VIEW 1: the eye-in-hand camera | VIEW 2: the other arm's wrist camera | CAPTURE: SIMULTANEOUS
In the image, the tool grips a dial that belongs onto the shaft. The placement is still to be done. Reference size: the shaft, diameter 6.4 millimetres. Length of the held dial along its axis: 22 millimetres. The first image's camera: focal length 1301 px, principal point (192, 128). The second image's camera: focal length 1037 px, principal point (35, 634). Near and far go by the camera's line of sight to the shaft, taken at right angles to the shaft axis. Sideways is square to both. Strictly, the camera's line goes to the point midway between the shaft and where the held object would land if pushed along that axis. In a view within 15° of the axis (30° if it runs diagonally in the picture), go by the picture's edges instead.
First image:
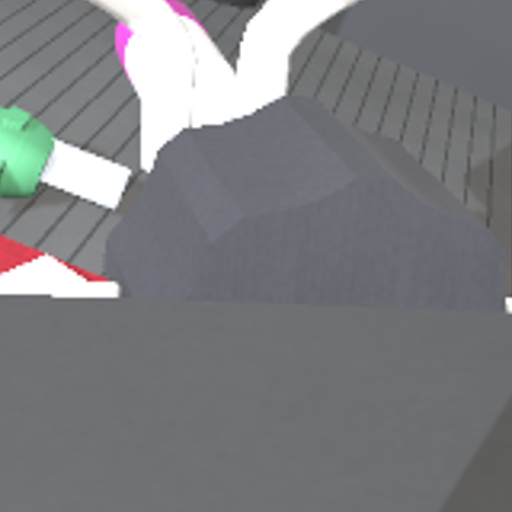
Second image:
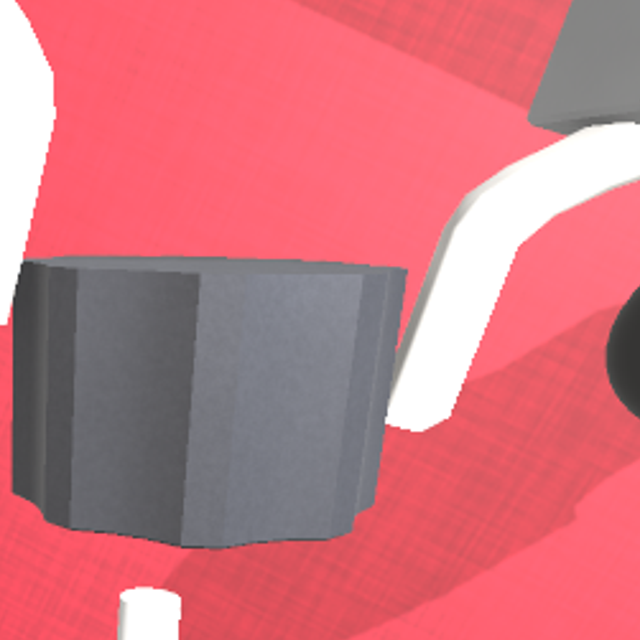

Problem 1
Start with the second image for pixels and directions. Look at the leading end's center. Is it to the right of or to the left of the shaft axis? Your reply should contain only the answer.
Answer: right

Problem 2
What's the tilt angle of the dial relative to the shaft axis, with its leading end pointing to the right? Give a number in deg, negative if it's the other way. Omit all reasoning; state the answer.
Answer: 1

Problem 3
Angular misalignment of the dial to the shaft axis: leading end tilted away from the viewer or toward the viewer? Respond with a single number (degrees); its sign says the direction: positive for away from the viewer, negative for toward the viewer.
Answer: 2

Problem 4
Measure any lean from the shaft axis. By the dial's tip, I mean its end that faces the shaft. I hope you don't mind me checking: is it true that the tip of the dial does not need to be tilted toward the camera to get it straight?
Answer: No

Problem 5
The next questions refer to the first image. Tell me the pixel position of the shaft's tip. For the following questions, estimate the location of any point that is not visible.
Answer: (267, 218)

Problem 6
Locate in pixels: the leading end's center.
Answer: (269, 254)

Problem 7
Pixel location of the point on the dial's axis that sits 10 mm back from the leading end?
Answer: (298, 298)

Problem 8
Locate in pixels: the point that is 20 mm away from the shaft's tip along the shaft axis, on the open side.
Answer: (319, 304)

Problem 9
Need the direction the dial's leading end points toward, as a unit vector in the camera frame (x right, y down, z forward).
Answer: [-0.23, -0.35, 0.91]

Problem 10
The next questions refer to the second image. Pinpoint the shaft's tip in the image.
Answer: (150, 597)

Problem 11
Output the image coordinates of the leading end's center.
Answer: (189, 496)

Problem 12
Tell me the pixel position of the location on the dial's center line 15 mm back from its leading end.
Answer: (200, 343)

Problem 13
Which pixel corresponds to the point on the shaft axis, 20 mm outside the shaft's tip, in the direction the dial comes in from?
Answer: (166, 407)

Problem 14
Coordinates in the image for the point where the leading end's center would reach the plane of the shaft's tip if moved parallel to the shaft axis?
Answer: (179, 602)

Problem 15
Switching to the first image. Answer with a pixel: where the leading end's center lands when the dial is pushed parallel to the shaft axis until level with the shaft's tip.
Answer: (243, 209)

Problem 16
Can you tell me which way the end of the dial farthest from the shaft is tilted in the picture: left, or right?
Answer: Right
